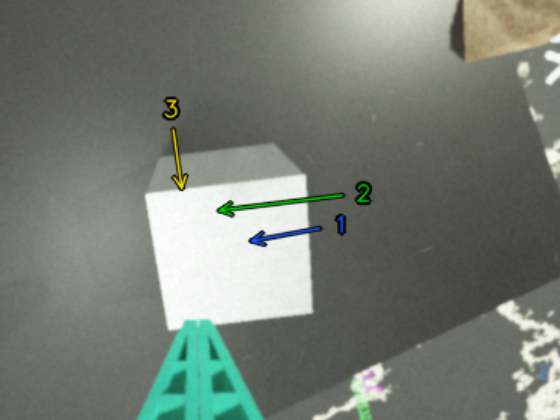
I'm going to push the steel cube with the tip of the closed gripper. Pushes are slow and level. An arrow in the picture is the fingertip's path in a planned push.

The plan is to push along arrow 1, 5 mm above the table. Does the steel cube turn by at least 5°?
Yes.
